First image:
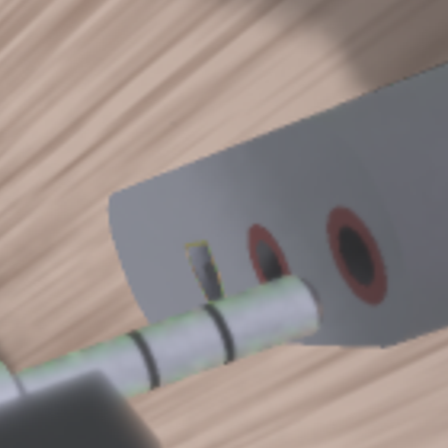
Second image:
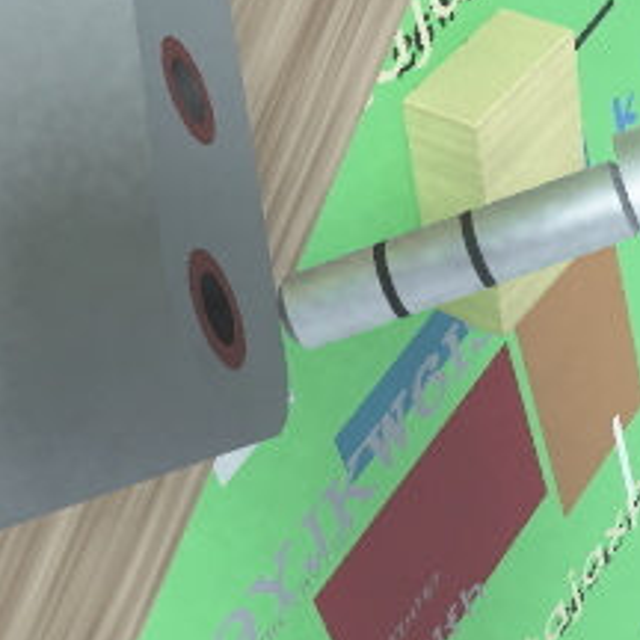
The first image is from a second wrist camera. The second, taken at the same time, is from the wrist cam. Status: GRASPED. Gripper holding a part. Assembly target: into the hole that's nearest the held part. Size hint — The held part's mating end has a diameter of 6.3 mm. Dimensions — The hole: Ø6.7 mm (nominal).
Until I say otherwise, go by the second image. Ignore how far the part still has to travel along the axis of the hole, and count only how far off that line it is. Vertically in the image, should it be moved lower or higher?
Higher
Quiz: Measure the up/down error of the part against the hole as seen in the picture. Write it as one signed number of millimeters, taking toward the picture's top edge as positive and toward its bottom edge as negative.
-2.5 mm
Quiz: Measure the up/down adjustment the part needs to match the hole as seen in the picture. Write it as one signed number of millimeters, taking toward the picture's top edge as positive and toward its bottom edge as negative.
+2.5 mm
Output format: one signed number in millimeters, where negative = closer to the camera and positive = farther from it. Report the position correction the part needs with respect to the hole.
4.2
